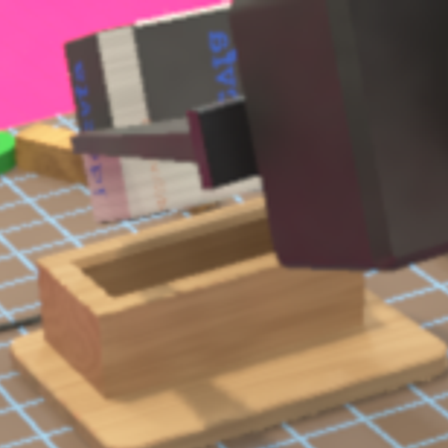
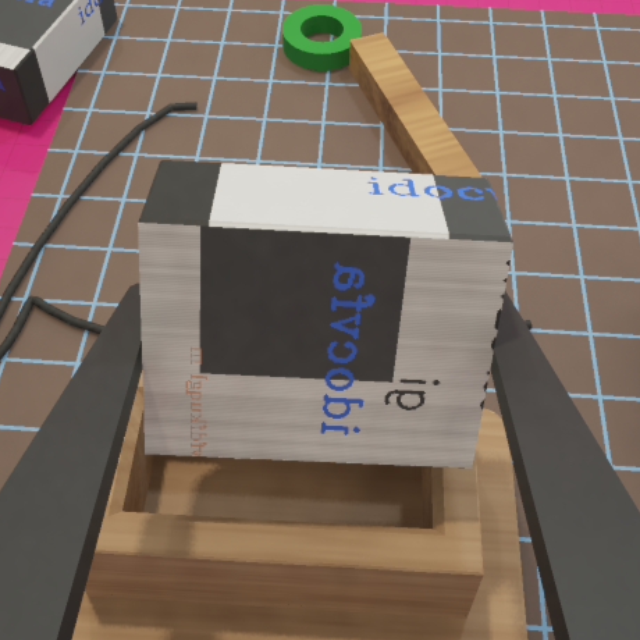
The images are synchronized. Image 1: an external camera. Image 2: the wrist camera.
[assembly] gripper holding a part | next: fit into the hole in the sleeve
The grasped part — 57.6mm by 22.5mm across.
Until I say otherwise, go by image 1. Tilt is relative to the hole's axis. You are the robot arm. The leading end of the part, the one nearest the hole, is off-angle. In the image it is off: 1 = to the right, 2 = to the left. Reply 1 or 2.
1
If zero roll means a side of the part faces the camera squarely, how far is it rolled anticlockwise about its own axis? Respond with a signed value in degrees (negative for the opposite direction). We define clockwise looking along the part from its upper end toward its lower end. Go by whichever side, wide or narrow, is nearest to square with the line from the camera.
+27
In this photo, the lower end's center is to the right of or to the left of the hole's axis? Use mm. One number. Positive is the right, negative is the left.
+4.2
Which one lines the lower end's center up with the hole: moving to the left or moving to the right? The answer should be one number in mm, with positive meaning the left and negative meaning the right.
+4.2
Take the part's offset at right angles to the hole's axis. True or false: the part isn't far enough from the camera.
False
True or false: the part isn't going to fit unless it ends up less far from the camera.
True
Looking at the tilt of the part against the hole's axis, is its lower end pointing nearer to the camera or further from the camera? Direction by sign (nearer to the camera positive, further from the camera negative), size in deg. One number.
+20
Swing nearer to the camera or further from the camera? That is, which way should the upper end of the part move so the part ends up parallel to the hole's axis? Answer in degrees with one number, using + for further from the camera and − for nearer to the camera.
-20
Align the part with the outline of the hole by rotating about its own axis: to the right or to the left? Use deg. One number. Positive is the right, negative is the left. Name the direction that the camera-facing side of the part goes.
-3
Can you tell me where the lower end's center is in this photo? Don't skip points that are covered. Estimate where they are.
(211, 200)
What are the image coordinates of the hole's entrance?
(197, 249)
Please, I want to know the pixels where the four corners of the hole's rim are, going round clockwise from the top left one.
(78, 262), (275, 207), (318, 237), (115, 294)
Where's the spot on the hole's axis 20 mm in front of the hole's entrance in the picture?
(193, 178)
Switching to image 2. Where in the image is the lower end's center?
(309, 421)
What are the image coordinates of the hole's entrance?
(281, 457)
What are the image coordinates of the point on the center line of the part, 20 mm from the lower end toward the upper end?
(316, 333)
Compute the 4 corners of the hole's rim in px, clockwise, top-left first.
(143, 395), (431, 410), (434, 524), (120, 507)
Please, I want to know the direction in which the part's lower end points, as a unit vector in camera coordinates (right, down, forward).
[-0.07, 0.89, 0.46]
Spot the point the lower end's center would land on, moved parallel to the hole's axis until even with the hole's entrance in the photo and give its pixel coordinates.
(309, 451)
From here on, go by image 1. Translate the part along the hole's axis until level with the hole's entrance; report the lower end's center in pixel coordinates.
(213, 242)
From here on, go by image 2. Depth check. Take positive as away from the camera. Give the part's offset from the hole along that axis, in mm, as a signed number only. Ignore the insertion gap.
+0.9
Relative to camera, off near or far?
Far
